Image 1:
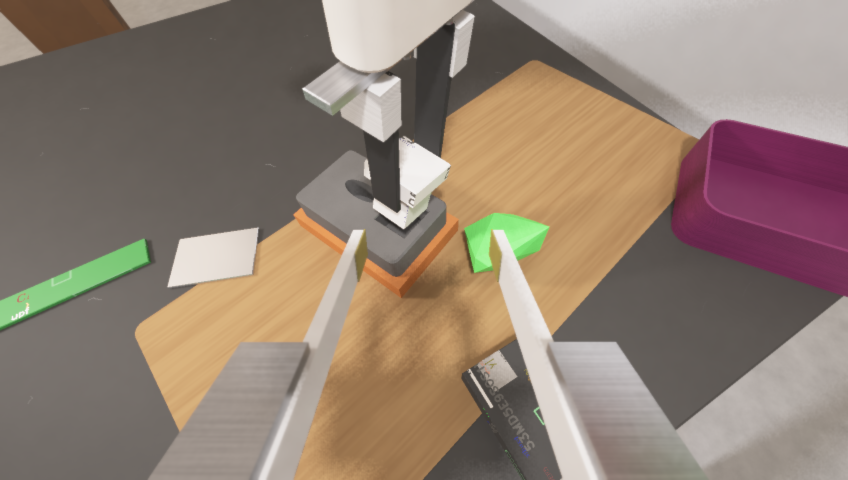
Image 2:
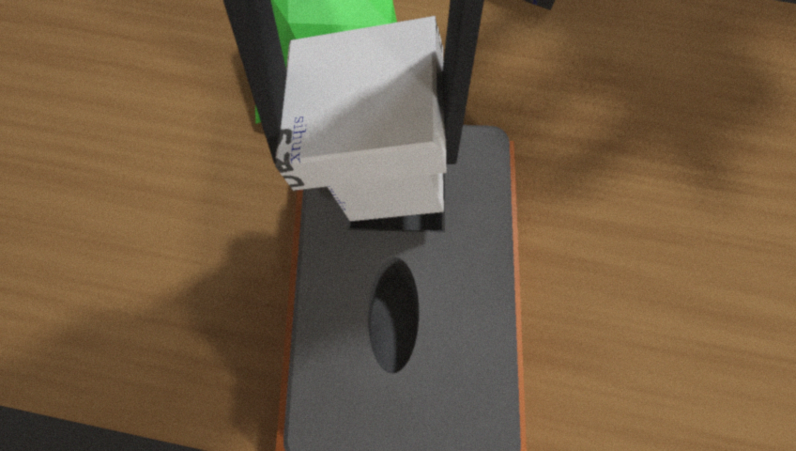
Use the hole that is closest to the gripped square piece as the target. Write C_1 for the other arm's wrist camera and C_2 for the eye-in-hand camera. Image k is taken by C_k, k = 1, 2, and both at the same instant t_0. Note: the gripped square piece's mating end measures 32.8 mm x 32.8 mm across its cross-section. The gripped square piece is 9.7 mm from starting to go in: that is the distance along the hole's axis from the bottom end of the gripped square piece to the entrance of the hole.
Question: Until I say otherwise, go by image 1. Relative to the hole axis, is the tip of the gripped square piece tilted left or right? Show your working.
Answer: Tip at (400,208)
30 mm back along its center line: (405,181)
If it were straight, that would be at (396,184)
The difference has a component of 10.1 px right
At about 1.29 px/mm, that's 10.1 / 1.29 = 7.8 mm
Its top leans asin(7.8 / 30) = 15° that way, so its tip points left
Final answer: left

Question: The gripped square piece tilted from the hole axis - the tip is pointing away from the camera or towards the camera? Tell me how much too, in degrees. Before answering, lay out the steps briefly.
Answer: Tip at (400,208)
30 mm back along its center line: (405,181)
If it were straight, that would be at (396,184)
The difference has a component of 2.0 px away from the camera
At about 0.98 px/mm, that's 2.0 / 0.98 = 2.0 mm
Its top leans asin(2.0 / 30) = 4° that way, so its tip points towards the camera
Final answer: towards, 4°

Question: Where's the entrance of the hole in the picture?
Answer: (401,215)

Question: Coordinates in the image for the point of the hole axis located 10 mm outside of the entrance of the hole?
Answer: (400,208)

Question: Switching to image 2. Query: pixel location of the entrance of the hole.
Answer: (396,185)

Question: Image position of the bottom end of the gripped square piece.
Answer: (396,175)

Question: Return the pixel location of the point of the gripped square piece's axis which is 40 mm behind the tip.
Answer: (365,106)

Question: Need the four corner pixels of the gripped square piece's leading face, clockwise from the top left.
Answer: (354,142), (441,130), (443,211), (350,221)

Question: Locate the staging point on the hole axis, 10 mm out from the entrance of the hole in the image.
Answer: (397,174)

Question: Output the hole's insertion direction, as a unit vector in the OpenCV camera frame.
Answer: [0.00, 0.33, 0.94]

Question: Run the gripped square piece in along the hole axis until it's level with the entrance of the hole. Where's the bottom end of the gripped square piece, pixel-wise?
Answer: (396,185)

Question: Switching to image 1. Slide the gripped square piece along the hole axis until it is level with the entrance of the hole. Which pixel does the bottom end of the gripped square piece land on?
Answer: (401,214)

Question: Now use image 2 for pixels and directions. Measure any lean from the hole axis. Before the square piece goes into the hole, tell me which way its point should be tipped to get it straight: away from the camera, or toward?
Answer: Away
